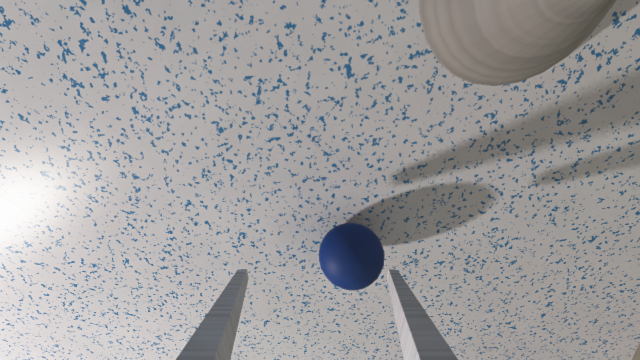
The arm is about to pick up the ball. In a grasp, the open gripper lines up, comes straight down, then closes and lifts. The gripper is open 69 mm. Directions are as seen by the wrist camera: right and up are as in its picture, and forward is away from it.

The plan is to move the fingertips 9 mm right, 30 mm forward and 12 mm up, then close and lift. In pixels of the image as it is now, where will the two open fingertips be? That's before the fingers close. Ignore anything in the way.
(275, 236) and (390, 236)

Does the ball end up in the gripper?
Yes
